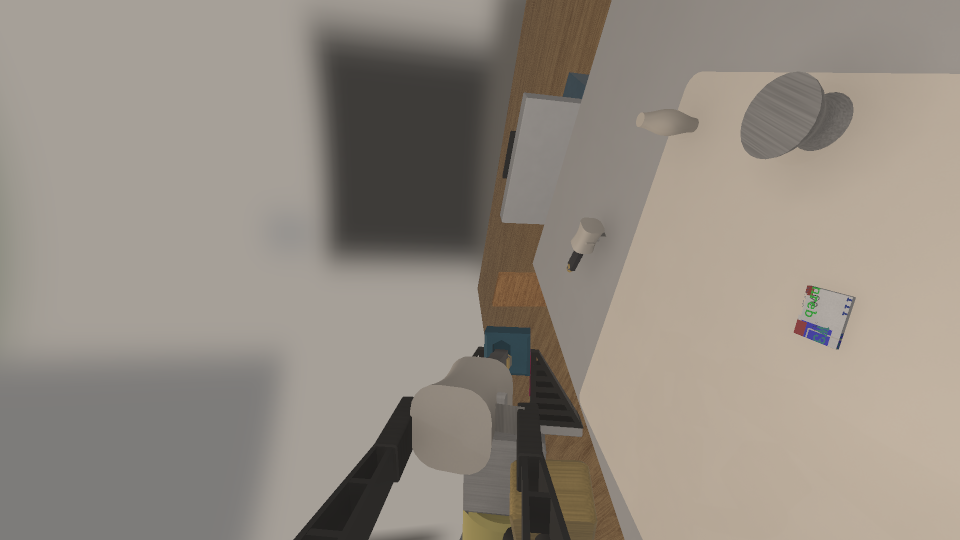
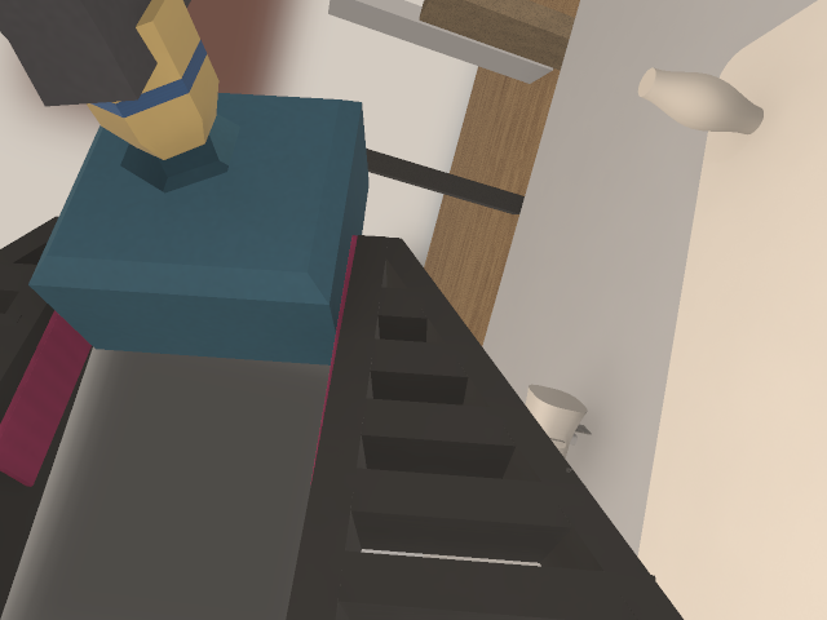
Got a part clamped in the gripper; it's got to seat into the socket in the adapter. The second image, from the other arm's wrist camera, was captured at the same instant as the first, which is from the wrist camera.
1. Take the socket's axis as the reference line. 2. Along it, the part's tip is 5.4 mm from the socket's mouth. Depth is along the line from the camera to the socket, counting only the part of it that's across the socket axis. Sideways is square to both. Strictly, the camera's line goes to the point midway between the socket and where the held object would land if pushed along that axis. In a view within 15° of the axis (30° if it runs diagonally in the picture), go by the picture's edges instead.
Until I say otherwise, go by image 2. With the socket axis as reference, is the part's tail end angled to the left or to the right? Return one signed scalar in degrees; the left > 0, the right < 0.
4.3
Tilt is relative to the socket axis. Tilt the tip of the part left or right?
Left
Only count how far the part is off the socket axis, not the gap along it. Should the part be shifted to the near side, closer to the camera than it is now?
No
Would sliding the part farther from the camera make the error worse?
No
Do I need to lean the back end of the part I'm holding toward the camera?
Yes.
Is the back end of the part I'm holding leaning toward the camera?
No.
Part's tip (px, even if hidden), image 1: [504, 358]
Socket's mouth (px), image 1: [501, 349]
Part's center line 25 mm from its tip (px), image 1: [494, 371]
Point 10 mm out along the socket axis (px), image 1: [500, 355]
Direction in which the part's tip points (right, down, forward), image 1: [0.26, -0.03, 0.96]
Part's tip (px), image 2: [176, 131]
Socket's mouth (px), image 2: [181, 145]
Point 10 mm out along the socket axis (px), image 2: [144, 64]
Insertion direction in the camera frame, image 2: [-0.01, 0.49, 0.87]
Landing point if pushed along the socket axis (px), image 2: [194, 172]
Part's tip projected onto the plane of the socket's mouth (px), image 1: [505, 355]
